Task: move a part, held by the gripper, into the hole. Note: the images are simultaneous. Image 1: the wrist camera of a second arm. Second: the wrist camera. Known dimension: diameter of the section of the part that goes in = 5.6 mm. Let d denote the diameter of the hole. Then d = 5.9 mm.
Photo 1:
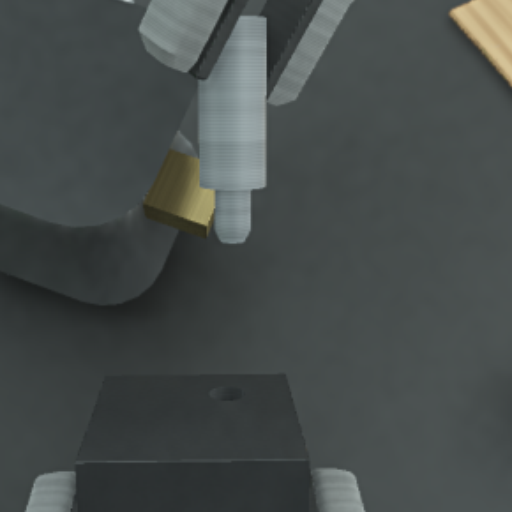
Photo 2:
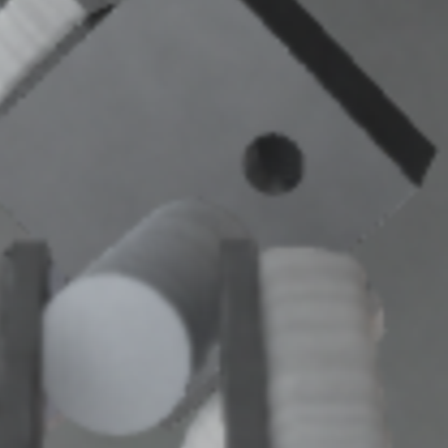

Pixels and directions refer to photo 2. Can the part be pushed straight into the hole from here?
No. Shift the part 1.4 mm up in the image. Then slide it straight in.

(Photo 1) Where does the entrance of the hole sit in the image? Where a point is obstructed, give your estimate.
(226, 393)

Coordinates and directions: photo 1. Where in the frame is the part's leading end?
(232, 240)

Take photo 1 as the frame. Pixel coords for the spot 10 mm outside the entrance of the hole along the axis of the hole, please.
(226, 335)

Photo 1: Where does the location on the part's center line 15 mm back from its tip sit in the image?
(232, 142)

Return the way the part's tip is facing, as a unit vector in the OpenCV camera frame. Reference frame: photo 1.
[0.01, 0.97, 0.25]

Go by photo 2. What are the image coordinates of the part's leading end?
(217, 239)

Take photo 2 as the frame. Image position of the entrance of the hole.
(273, 164)

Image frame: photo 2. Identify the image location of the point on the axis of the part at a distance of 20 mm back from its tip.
(158, 303)

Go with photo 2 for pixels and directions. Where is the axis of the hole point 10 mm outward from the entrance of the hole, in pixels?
(253, 184)

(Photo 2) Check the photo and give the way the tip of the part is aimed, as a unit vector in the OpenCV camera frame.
[0.22, 0.00, 0.97]

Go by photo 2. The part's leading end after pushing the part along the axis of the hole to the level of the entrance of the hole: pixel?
(272, 179)

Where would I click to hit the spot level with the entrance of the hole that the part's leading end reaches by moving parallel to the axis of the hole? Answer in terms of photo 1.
(232, 395)

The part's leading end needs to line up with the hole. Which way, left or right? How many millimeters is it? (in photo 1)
1.0 mm left

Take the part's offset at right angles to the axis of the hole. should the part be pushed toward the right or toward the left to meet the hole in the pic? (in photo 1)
toward the left
